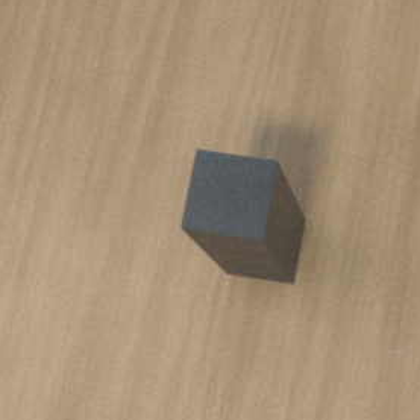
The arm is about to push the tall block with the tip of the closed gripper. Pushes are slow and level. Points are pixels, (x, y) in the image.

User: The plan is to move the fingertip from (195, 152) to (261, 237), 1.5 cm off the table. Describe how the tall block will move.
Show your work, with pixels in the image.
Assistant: In the image, it goes mostly down.
The center of mass is at (250, 223). Projected to the push's height, it's at (260, 238).
The push's line passes through the center of mass.
Pushing down, through the center of mass, slides it with almost no turn.
Answer: It slides along with almost no turn.
